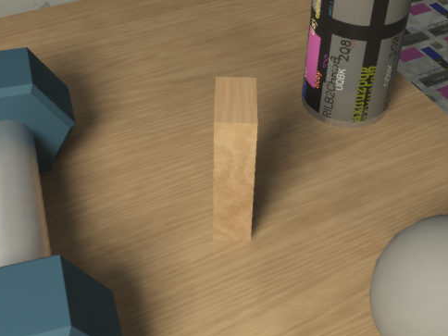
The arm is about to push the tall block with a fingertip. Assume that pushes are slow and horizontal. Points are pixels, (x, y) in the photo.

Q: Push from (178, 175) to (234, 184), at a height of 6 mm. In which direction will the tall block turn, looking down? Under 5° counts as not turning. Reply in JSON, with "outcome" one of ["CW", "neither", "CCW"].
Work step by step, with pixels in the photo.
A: In the photo, it goes mostly right.
The center of mass is at (233, 161). Projected to the push's height, it's at (232, 207).
The push's line passes above the center of mass.
Pushing right, above the center of mass, turns it clockwise.
Answer: {"outcome": "CW"}
